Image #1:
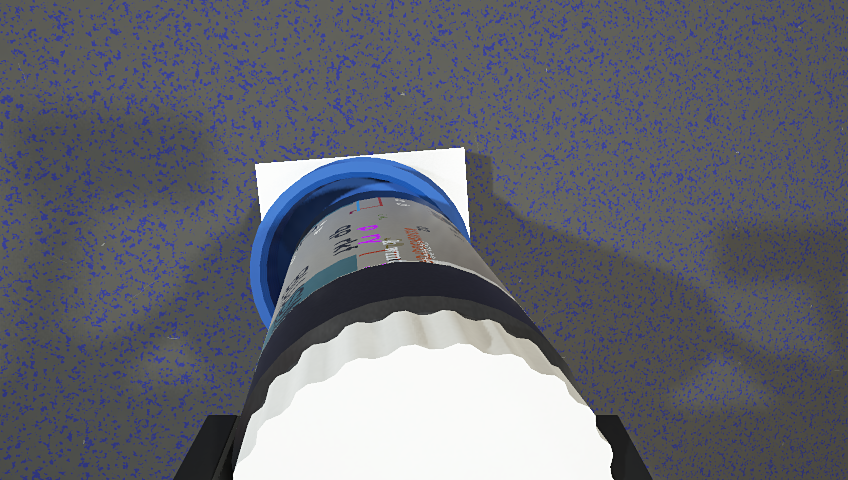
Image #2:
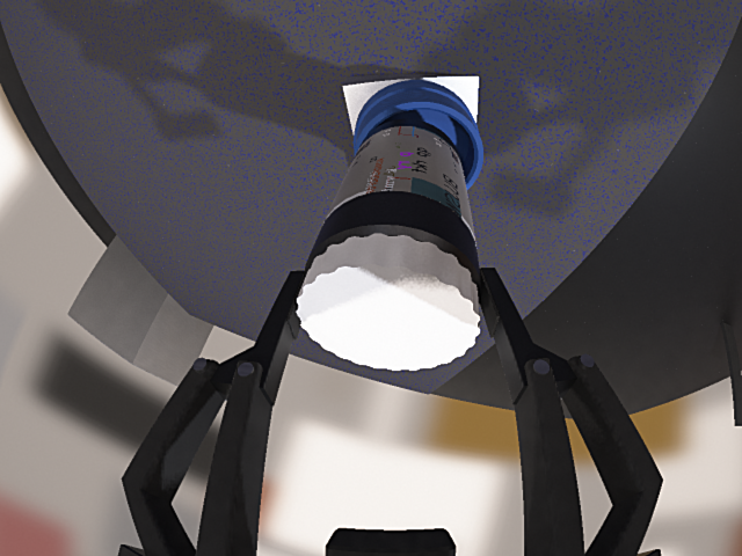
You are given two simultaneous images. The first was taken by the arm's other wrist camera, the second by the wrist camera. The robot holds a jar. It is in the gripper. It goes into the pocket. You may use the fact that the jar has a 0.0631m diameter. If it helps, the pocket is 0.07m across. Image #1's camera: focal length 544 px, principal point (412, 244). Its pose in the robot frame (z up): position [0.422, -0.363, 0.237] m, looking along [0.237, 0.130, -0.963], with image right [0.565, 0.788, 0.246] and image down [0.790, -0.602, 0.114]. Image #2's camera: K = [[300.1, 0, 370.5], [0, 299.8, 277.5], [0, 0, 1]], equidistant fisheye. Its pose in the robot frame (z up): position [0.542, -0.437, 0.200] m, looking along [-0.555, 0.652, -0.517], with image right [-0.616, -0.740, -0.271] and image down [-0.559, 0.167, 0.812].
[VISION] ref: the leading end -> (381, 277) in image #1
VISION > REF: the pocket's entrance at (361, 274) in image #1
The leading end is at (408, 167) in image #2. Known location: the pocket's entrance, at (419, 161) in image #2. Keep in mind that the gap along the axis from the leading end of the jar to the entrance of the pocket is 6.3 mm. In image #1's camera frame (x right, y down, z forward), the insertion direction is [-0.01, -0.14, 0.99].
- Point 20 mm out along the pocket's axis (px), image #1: (356, 286)
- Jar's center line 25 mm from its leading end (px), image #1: (386, 304)
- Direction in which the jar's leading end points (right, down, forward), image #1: [-0.12, -0.27, 0.96]
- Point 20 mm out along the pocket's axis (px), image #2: (422, 180)
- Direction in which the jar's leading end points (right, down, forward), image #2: [0.15, -0.73, 0.66]
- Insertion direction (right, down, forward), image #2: [0.04, -0.82, 0.57]
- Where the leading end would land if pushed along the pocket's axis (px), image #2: (407, 161)
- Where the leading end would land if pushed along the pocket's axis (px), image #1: (382, 274)
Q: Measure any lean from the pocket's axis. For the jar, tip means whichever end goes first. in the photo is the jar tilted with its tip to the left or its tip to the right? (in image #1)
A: left
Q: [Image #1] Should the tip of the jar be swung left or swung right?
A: It should be swung right.
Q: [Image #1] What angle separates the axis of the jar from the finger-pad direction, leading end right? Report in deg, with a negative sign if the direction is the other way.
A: -6.7
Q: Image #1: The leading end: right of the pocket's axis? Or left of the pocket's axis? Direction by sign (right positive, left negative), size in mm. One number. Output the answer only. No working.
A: 7.5
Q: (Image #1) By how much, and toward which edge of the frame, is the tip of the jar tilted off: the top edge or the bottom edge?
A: 7.9° toward the top edge
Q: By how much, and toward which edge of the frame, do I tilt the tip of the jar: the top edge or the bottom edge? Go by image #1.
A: 7.9° toward the bottom edge
